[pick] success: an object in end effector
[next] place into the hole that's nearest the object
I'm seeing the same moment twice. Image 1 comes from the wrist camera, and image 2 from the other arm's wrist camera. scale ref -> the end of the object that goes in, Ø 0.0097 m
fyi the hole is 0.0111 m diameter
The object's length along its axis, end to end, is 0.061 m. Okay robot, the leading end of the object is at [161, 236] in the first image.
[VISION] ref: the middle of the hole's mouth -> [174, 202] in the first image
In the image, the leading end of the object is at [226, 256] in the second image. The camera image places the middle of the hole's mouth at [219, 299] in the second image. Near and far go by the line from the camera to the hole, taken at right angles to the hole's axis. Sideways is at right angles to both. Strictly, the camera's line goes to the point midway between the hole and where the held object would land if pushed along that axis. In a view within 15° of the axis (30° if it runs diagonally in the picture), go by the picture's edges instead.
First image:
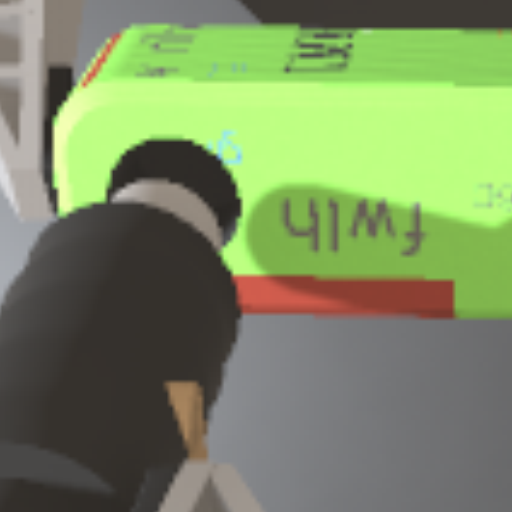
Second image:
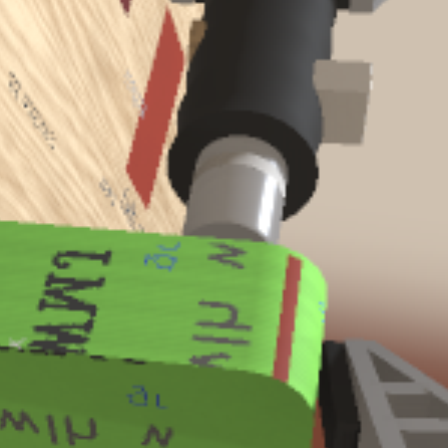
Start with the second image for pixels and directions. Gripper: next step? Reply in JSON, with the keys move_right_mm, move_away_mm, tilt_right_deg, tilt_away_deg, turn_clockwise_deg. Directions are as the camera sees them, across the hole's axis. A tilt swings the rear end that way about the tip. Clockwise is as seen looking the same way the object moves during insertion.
{"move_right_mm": 0.0, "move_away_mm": -0.4, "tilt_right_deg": 0, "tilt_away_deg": 0, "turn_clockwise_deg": 0}
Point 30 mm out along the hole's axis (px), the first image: [98, 370]
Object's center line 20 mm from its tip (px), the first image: [111, 350]
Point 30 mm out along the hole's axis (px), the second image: [253, 102]
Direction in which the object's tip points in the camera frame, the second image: [-0.17, 0.81, -0.56]
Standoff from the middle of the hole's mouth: 6.2 mm
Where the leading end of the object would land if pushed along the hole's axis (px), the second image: [218, 302]
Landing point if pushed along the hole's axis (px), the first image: [175, 206]
